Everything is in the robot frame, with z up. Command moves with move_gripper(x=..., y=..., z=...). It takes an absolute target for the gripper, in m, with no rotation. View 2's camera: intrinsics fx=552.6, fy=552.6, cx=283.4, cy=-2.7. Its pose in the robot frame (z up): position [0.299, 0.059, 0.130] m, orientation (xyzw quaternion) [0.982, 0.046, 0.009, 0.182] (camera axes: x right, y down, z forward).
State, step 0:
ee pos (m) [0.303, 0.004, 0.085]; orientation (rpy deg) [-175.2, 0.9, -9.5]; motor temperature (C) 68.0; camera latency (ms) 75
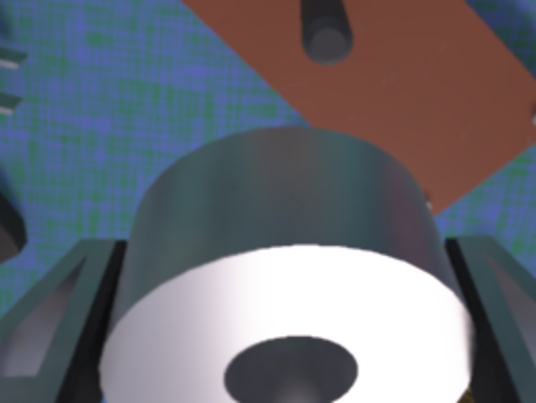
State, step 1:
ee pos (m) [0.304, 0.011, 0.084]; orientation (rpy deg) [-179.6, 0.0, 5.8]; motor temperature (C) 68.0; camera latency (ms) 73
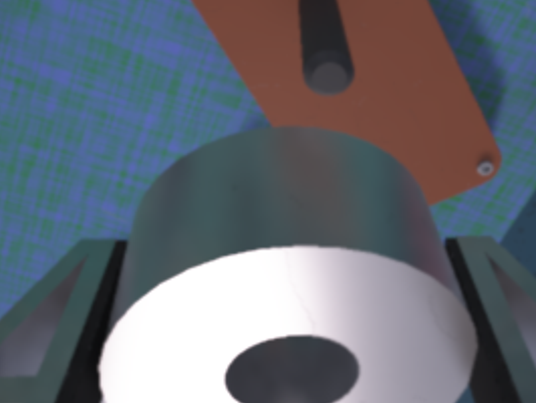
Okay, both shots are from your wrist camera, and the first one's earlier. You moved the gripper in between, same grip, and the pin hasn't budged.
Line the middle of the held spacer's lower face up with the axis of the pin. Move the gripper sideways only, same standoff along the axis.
move_gripper(x=0.312, y=0.012, z=0.084)
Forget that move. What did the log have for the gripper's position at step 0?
[0.303, 0.004, 0.085]
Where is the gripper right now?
[0.304, 0.011, 0.084]
